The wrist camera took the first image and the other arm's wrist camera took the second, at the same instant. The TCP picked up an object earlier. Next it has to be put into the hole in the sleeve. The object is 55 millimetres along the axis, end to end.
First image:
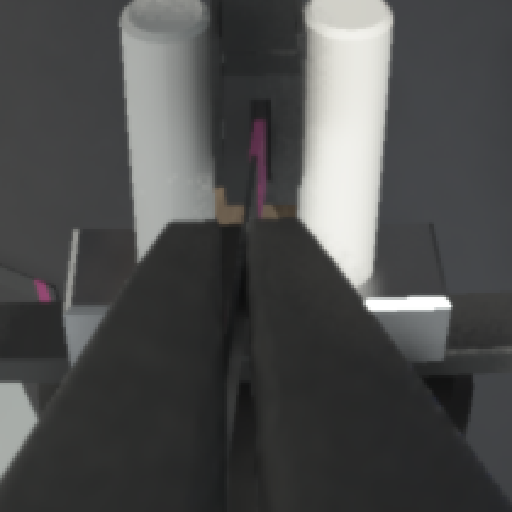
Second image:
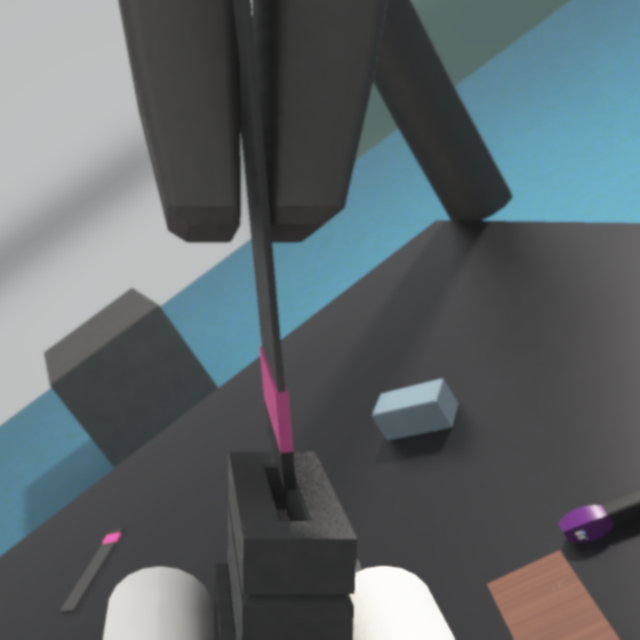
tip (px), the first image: (263, 132)
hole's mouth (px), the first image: (262, 142)
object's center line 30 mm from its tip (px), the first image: (237, 322)
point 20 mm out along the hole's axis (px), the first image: (268, 240)
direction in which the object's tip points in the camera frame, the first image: [0.11, -0.65, 0.75]
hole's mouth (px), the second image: (284, 489)
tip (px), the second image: (281, 459)
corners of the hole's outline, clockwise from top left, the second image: (264, 464), (288, 464), (308, 519), (279, 519)
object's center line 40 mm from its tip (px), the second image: (241, 33)
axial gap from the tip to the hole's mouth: 2.0 mm
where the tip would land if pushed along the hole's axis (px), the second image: (280, 478)
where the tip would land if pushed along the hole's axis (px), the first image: (262, 124)
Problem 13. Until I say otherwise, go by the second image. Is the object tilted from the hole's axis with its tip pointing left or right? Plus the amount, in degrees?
right, 6°
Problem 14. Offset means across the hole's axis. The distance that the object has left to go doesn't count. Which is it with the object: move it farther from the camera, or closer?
Move it closer to the camera, 2.6 mm.
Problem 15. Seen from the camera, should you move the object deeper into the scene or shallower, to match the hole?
Shallower
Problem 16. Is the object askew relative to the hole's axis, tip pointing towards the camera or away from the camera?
away
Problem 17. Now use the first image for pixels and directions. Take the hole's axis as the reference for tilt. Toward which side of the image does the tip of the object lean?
Right
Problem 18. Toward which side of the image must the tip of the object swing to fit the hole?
Left
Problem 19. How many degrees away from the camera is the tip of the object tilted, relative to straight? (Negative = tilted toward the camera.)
-9°
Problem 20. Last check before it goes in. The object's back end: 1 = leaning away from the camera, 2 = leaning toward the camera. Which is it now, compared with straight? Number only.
1
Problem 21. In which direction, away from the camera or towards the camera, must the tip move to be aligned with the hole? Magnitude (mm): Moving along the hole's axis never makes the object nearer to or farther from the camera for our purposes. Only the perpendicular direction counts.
away, 2.6 mm
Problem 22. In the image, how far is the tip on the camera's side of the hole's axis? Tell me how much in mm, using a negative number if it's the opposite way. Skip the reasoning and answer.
2.6
